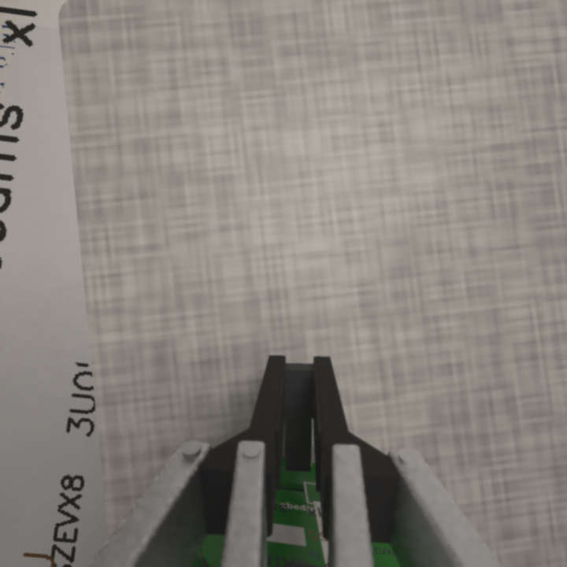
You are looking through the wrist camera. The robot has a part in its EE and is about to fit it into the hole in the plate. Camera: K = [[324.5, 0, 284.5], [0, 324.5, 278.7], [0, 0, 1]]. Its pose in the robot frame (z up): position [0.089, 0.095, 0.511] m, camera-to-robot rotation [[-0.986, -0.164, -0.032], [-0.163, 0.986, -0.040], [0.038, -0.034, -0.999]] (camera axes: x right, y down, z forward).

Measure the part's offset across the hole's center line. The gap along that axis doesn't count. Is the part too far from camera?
Yes

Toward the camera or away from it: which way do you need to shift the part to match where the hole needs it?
Toward

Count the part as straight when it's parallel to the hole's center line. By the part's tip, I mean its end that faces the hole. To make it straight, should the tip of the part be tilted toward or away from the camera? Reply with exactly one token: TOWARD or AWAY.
TOWARD

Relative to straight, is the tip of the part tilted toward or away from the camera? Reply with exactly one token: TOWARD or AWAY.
AWAY

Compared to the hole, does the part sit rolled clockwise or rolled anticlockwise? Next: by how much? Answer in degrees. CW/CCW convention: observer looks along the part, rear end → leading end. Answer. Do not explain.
Clockwise, 3°

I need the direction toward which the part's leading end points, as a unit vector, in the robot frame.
[-0.17, 0.93, -0.34]

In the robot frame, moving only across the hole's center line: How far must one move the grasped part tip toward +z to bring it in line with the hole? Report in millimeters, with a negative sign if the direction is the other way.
4.5

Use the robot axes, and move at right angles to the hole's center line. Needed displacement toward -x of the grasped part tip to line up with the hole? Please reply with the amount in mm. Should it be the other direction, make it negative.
-2.6
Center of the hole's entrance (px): (290, 486)
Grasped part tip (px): (298, 466)
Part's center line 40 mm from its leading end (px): (299, 387)
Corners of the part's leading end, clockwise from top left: (285, 461), (310, 462), (310, 471), (285, 470)
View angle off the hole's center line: 60°
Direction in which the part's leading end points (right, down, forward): [0.00, 0.95, 0.31]
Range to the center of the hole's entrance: 16.0 cm
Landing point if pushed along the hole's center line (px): (295, 481)
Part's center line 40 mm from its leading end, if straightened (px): (312, 373)
